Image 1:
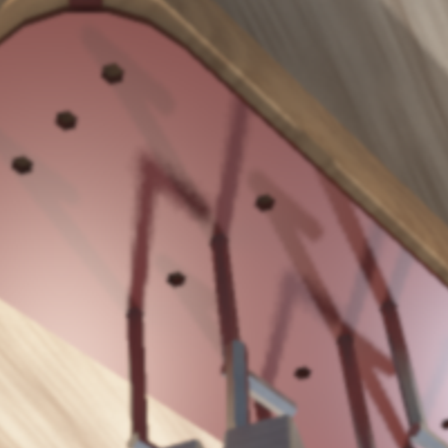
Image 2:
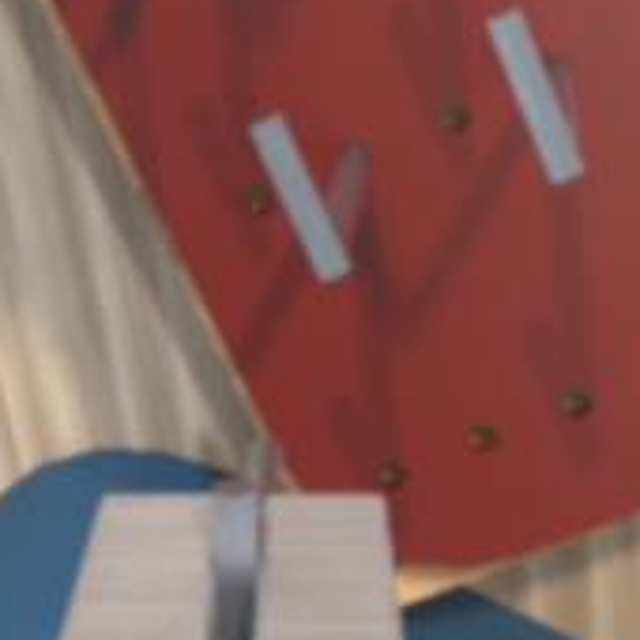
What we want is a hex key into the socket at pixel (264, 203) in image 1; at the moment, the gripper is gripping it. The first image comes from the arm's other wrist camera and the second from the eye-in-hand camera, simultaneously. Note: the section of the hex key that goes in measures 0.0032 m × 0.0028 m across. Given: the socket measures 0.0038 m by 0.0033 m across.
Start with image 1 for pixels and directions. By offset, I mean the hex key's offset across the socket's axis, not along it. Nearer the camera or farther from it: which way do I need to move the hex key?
Farther from it.
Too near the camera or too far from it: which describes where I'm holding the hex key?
Too near the camera.
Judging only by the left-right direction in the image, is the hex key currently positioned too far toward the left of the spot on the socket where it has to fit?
Yes
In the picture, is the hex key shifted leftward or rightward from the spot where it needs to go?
It's shifted leftward.
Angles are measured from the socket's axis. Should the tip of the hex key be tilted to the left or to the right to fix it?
The tip should be tilted to the left.
